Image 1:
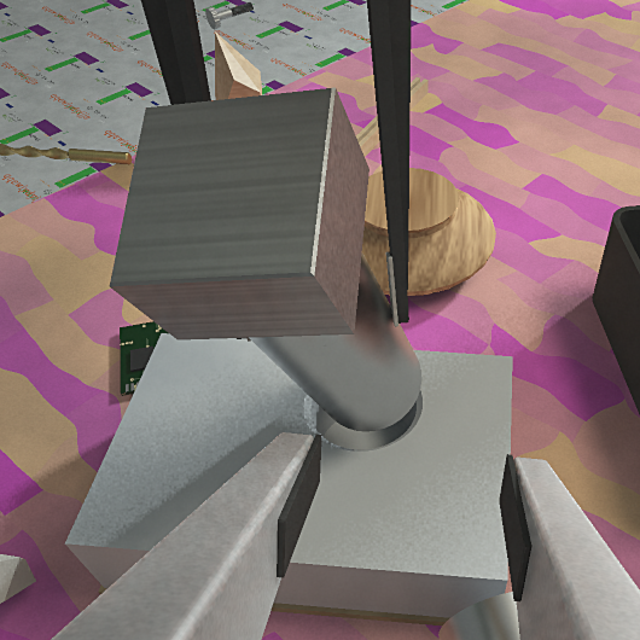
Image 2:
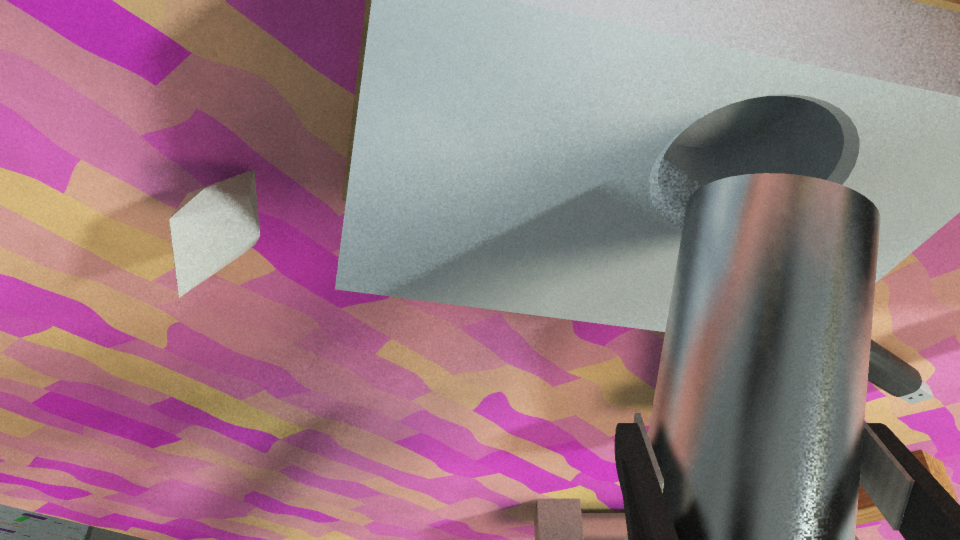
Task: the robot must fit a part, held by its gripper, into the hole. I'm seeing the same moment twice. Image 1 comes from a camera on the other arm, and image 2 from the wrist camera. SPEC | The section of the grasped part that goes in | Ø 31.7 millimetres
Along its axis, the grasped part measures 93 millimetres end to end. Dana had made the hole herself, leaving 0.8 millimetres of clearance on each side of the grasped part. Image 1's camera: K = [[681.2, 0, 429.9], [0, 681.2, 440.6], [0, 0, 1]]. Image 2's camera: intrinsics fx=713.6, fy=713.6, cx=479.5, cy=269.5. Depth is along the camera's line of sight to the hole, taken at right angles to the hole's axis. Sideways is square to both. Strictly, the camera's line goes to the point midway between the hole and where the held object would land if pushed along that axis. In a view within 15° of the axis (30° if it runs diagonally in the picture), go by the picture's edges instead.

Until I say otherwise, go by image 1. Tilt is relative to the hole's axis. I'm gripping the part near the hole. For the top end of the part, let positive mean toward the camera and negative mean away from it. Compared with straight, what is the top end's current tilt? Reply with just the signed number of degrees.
19
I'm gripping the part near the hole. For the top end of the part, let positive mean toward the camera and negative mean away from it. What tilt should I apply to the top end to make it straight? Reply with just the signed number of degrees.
-19
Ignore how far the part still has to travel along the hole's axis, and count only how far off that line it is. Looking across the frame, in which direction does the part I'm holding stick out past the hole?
To the right.
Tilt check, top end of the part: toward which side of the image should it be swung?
Right
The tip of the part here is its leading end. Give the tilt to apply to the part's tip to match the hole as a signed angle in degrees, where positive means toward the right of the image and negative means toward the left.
-14°
